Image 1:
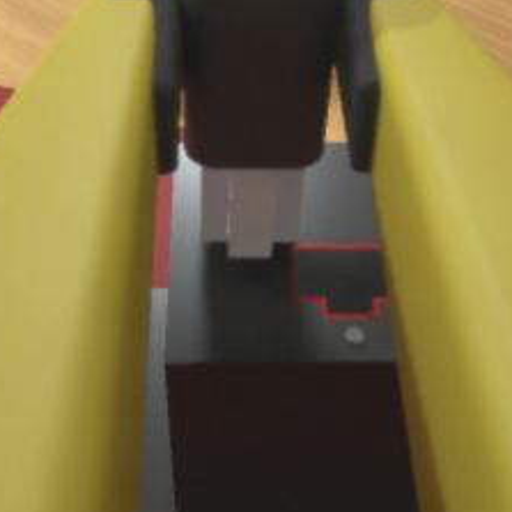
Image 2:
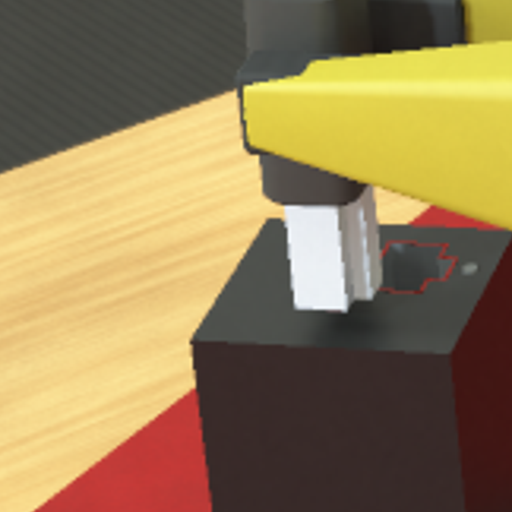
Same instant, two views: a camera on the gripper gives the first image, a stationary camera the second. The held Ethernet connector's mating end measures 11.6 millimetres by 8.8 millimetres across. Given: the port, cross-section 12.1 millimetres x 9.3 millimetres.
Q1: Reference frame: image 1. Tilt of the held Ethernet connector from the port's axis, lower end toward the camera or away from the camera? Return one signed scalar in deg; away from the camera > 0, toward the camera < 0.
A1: 0

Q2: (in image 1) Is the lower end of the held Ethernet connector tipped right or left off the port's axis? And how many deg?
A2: 1° left

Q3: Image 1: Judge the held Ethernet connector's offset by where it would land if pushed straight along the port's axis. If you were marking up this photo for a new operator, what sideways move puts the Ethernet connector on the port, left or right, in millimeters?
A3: Right, 12.0 mm

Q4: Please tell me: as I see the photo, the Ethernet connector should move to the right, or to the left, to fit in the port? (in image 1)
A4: To the right

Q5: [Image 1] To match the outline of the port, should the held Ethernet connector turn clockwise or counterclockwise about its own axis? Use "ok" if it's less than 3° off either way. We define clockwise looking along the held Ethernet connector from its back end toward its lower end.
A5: ok

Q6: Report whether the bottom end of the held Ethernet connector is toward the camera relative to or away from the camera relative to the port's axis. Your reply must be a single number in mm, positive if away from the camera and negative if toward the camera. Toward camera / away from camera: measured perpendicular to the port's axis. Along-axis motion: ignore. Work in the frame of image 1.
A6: +4.2

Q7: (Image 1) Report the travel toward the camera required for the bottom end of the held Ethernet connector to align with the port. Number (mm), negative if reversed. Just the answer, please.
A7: +4.2
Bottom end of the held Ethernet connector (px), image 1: (248, 221)
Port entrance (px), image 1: (345, 272)
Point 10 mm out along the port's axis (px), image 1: (352, 215)
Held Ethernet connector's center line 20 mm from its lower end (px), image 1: (254, 98)
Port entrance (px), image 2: (404, 267)
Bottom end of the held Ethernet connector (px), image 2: (334, 289)
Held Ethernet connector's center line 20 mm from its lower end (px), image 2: (320, 143)
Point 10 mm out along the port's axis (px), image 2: (397, 196)
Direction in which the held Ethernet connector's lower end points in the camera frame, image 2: [0.04, 0.90, 0.44]
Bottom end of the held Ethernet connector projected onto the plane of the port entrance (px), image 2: (336, 308)
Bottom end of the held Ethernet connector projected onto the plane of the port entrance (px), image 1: (248, 235)
